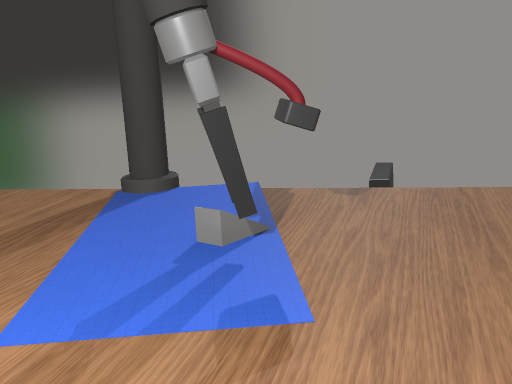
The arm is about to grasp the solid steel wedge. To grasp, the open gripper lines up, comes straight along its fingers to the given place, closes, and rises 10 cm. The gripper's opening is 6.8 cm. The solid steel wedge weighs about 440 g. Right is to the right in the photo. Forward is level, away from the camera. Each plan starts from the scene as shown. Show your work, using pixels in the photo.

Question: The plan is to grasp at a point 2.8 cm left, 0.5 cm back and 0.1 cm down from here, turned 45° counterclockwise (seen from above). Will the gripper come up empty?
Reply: Open fingertips: (193, 207) and (242, 213)
Their height above the table: 3.1 cm
Way in: clear.
The fingers overlap it by 0.6 cm from their tips.
Width at the pads: 3.6 cm
Once gripped, the pads press on it about 5° from head-on.
Weight: about 440 g
Center of mass: (226, 225)
The pads can hold that.
Answer: No.

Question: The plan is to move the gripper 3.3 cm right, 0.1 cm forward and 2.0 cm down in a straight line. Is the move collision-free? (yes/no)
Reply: Path of the gripper's tip: (243, 206) to (276, 223)
Height above the table: 3.2 cm to 1.2 cm
Nothing is in the way.
Answer: yes

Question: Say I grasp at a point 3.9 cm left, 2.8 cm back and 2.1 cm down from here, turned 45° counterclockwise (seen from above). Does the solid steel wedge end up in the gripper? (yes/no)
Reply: Open fingertips: (182, 230) and (231, 238)
Their height above the table: 1.1 cm
Way in: clear.
The fingers overlap it by 1.4 cm from their tips.
Width at the pads: 3.5 cm
Once gripped, the pads press on it head-on.
Weight: about 440 g
Center of mass: (226, 225)
The pads can hold that.
Answer: yes
